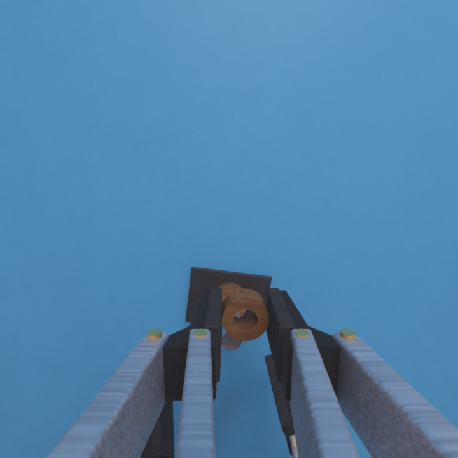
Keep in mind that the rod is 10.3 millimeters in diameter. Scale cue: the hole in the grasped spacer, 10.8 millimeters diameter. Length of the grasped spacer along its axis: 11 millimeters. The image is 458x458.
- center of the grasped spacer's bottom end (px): (243, 308)
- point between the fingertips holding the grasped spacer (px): (244, 309)
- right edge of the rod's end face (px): (241, 340)
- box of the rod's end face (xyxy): [220, 331, 241, 350]
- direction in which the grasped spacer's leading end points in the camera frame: [-0.04, -0.22, 0.97]
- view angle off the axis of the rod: 32 deg
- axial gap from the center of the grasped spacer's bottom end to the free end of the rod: 0.6 mm
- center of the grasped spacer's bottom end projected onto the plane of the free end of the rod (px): (243, 308)
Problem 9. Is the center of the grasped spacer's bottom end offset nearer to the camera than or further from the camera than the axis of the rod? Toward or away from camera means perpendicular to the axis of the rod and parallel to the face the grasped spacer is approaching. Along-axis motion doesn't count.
nearer
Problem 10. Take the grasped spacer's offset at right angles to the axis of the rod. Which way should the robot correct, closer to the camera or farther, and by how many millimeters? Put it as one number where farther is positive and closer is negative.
+17.3 mm
